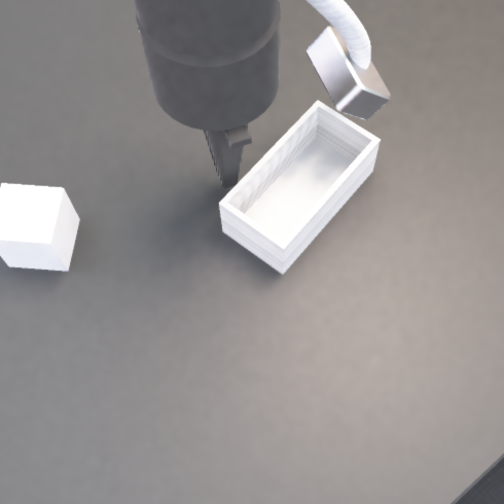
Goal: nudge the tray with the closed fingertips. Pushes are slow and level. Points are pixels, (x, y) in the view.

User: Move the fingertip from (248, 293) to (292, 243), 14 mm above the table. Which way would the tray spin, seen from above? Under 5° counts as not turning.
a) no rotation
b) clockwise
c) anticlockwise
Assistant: c
